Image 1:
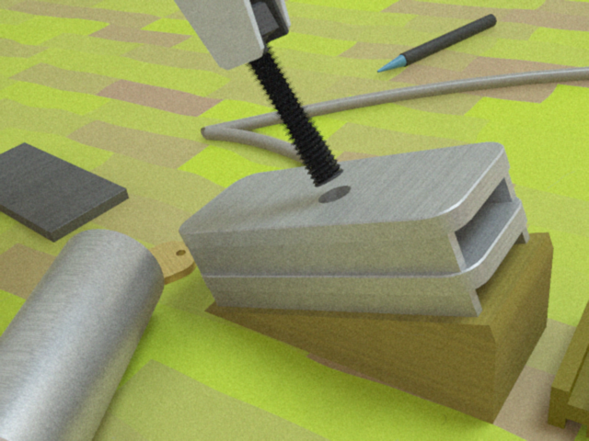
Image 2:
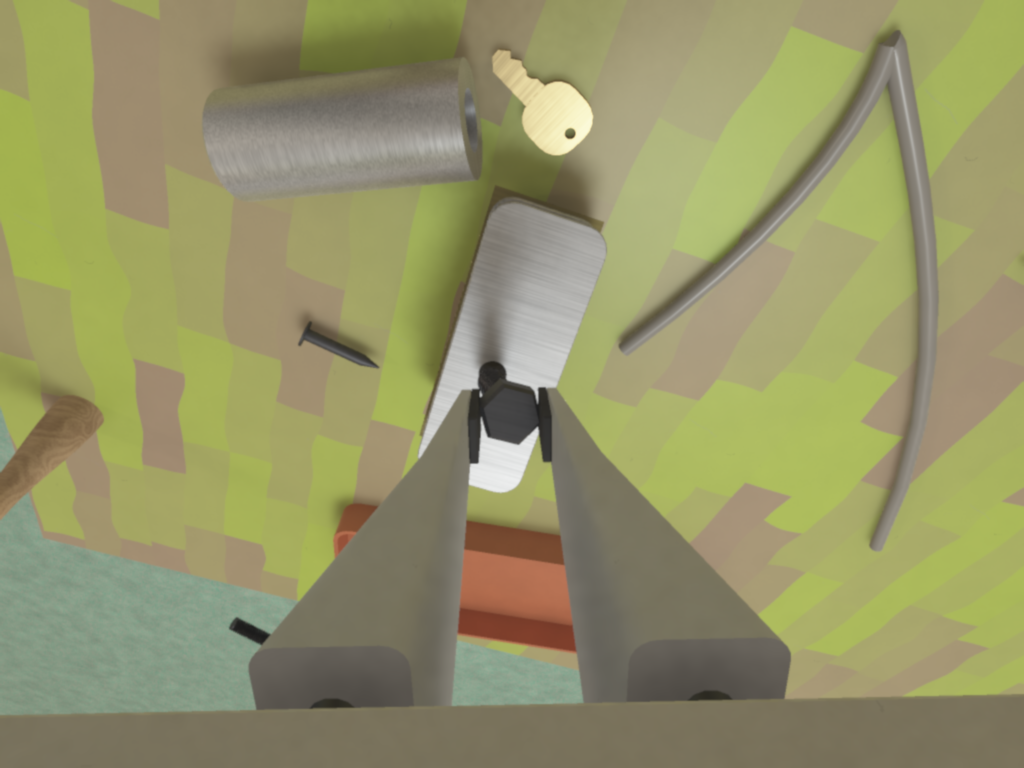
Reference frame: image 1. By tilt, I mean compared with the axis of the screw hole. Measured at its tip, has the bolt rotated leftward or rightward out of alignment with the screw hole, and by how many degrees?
Rightward, 7°
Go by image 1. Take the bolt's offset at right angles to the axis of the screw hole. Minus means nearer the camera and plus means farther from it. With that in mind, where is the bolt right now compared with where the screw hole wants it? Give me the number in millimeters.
-1 mm
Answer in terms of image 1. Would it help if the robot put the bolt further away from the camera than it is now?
Yes
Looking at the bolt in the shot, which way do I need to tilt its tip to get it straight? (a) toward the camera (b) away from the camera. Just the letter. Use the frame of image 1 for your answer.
b
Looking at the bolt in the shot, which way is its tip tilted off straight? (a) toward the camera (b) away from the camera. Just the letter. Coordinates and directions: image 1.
a
